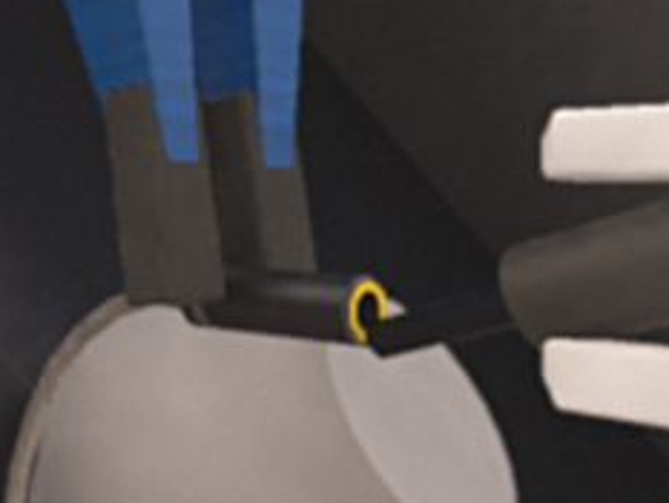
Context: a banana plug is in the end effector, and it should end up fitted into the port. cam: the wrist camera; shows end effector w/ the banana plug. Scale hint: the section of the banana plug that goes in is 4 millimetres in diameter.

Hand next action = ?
Swing the banana plug's back end 18° down in the image, pivoting on its leading end. Move the banana plug 2.9 mm up in the image. Then slide it straight in.
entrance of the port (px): [368, 311]
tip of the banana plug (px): [373, 341]
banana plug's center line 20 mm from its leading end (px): [553, 293]
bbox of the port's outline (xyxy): [355, 290, 380, 333]
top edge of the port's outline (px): [369, 290]
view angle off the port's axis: 55°
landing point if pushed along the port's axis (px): [368, 340]
